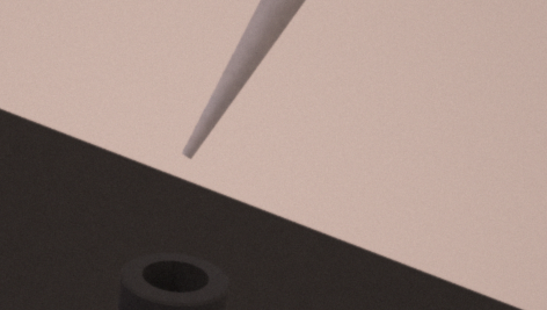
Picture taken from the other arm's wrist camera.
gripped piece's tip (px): [186, 156]
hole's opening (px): [175, 275]
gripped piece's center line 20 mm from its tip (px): [256, 42]
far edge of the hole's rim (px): [176, 261]
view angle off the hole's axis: 63 degrees
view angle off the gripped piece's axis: 85 degrees
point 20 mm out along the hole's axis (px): [187, 159]
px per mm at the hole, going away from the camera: 2.8
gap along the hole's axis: 20.0 mm
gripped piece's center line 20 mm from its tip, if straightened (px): [200, 21]
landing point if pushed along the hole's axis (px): [174, 270]
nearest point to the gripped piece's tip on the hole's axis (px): [187, 159]
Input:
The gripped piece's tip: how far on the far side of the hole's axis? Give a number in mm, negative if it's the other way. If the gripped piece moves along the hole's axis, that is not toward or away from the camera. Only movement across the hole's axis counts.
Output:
1.9
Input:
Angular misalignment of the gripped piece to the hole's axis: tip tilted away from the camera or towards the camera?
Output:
towards
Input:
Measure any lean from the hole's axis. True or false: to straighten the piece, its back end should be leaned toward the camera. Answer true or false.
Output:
true
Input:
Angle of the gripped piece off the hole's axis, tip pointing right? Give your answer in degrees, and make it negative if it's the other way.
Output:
-26
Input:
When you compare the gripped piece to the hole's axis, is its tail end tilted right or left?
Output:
right
